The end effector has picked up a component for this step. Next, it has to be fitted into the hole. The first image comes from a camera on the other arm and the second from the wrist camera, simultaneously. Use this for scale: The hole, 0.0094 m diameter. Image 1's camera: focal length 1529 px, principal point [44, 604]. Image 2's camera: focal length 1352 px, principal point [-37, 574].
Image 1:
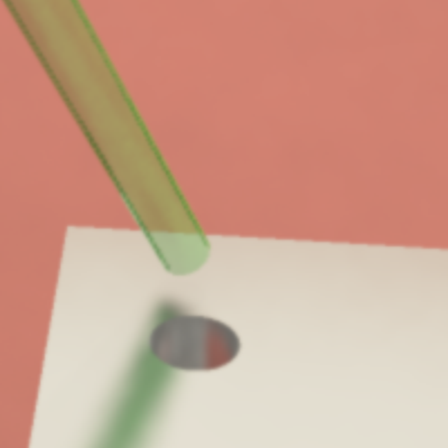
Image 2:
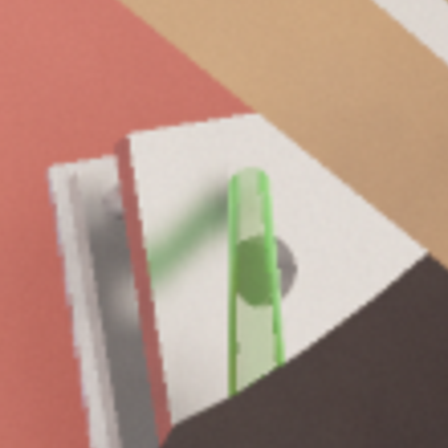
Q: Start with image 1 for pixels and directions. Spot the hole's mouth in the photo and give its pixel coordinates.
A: [194, 342]
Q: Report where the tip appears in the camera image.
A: [185, 253]
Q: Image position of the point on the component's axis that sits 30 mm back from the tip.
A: [82, 72]
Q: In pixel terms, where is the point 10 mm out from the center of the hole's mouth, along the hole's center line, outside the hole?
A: [202, 260]
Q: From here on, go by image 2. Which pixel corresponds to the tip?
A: [249, 188]
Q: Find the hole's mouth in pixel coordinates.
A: [262, 270]
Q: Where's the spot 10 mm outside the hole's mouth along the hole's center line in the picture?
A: [290, 263]
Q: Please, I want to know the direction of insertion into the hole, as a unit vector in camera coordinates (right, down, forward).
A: [-0.13, -0.13, 0.98]
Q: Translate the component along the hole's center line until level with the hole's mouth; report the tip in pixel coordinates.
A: [239, 192]
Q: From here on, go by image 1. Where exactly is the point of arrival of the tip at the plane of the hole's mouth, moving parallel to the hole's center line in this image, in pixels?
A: [183, 282]
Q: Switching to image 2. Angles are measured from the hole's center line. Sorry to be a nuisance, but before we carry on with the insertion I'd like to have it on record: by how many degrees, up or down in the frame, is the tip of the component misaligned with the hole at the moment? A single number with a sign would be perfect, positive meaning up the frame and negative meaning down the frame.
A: +19°
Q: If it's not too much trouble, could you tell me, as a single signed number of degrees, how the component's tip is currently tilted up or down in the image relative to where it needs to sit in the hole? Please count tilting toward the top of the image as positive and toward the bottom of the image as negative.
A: +19°
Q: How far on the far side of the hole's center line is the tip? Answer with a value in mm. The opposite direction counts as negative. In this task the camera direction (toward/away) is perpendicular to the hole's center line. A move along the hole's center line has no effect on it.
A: 0
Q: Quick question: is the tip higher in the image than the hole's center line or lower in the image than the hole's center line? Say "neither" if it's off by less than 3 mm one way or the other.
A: higher
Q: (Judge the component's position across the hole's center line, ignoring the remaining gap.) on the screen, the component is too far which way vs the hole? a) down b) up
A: b
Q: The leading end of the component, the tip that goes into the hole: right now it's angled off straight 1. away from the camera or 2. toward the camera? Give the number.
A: 1
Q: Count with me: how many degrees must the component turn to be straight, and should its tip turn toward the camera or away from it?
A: 25 degrees, toward the camera.
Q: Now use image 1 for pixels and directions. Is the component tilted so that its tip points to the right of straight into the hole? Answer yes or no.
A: yes
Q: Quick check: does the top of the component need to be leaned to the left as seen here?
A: No.
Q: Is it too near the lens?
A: No
